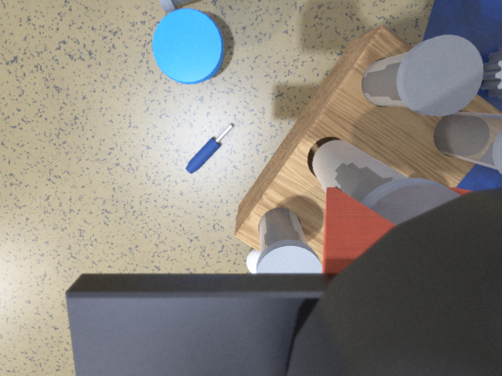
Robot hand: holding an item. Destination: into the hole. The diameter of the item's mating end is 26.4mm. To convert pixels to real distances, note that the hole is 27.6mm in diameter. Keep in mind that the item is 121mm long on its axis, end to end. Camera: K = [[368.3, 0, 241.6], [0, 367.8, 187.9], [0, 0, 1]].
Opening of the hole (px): x=329, y=159
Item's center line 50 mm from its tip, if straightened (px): x=360, y=183
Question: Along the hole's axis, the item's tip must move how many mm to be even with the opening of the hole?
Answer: Hard to tell from nearly end-on: about 10 to 34 mm. A look from the side would help.
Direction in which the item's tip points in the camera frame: [0.08, -0.24, 0.97]
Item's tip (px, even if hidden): x=335, y=163
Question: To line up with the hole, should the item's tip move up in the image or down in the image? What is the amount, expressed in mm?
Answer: 0 mm
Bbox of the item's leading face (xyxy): [314, 142, 357, 183]
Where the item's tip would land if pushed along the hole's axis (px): x=329, y=158
